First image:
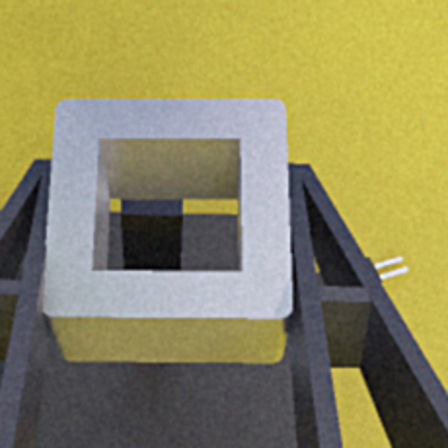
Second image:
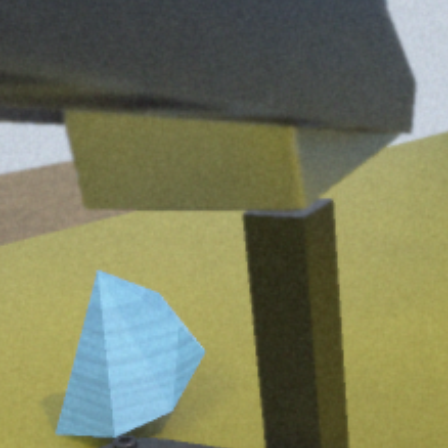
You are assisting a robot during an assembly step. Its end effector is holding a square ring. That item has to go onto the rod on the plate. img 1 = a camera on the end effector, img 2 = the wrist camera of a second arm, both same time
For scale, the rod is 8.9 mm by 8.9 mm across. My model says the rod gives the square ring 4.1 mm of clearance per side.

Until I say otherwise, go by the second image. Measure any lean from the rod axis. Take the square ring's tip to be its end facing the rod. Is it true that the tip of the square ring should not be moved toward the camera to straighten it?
No
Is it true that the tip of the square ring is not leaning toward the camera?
Yes
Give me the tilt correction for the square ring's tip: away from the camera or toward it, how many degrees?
Toward the camera, 2°
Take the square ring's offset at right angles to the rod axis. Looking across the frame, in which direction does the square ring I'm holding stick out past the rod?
To the left.
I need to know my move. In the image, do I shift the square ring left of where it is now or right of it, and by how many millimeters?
Right of it, 4.7 mm
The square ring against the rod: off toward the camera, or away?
toward the camera
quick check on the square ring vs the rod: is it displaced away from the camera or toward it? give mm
toward the camera, 14.9 mm
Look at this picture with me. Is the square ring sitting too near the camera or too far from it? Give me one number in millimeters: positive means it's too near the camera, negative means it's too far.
+14.9 mm
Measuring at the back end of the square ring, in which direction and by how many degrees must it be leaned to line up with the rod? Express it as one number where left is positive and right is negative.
-4°
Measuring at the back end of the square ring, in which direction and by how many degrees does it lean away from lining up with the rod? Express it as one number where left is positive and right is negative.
+4°
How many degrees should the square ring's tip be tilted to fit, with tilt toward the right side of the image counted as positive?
-4°
